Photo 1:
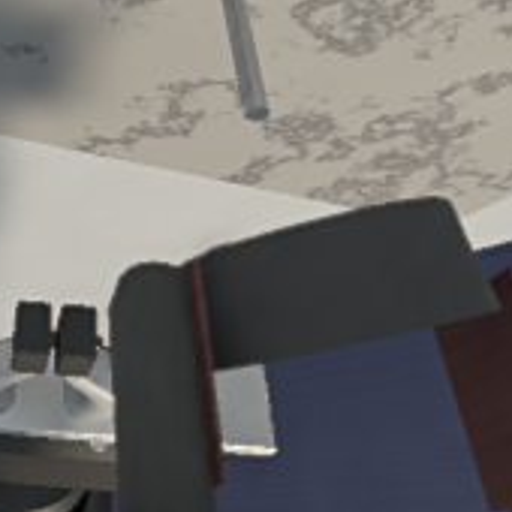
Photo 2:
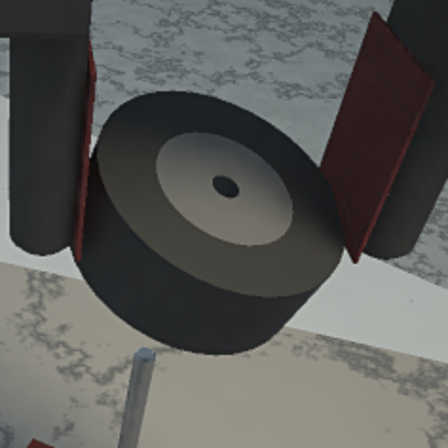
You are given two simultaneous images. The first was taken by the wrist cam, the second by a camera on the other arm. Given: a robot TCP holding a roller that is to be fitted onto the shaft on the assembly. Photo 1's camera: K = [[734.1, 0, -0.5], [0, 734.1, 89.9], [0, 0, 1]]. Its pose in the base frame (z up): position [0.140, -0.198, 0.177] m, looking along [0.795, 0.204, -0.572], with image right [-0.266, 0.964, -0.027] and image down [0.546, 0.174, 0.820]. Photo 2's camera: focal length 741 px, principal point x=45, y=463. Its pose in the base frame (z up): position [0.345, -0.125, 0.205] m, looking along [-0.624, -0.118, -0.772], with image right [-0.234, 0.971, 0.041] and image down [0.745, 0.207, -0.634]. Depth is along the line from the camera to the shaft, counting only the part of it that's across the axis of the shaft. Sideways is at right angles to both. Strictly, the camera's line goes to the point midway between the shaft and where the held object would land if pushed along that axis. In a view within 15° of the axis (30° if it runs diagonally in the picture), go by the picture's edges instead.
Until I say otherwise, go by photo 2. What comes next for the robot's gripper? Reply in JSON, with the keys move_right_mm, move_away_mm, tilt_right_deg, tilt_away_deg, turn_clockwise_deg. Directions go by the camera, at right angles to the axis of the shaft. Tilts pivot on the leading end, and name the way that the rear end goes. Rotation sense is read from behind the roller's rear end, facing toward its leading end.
{"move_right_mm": -2.9, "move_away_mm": -0.8, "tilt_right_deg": -16, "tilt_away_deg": 9, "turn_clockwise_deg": 0}
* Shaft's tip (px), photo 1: x=257, y=116
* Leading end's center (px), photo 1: x=302, y=238
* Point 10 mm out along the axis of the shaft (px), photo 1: x=267, y=167
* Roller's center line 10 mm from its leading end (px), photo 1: x=326, y=302
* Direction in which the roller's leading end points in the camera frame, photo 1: [-0.21, -0.90, 0.37]
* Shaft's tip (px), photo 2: x=145, y=352
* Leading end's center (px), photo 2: x=181, y=255
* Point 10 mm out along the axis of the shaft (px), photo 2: x=153, y=312
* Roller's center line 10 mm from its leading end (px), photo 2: x=208, y=214
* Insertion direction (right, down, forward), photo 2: [-0.04, 0.63, 0.77]
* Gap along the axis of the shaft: 22.6 mm
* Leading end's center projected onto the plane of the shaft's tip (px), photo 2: x=160, y=352
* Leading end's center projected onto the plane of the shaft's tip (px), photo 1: x=275, y=117

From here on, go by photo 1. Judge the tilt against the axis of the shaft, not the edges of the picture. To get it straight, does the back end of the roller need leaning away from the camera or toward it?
Toward the camera

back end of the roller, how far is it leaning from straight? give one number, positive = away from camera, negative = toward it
+16.6°
